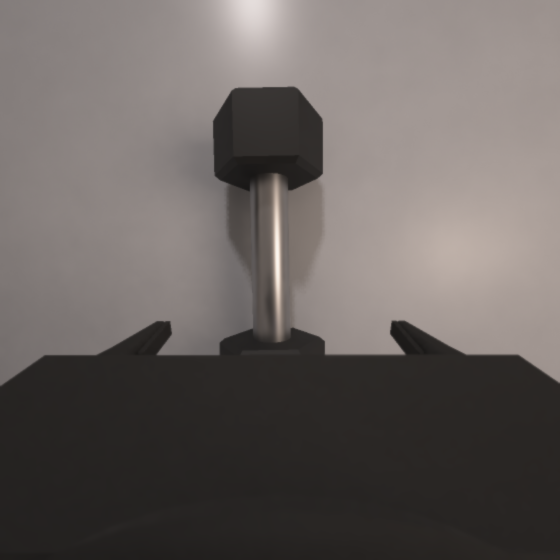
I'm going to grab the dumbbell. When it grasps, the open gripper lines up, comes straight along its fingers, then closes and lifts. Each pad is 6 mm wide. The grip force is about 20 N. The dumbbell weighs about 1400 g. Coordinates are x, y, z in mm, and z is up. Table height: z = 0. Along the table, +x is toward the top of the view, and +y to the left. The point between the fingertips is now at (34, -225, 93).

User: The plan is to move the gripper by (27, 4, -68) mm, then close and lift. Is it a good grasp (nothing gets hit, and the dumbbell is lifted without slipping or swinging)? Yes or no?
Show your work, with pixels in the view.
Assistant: Open fingertips: (205, 262) and (342, 262)
Their height above the table: 26 mm
Way in: clear.
The fingers overlap it by 17 mm from their tips.
Width at the pads: 23 mm
Once gripped, the pads press on it head-on.
Weight: about 1400 g
Center of mass: (270, 259)
The pads can hold that.
Answer: Yes
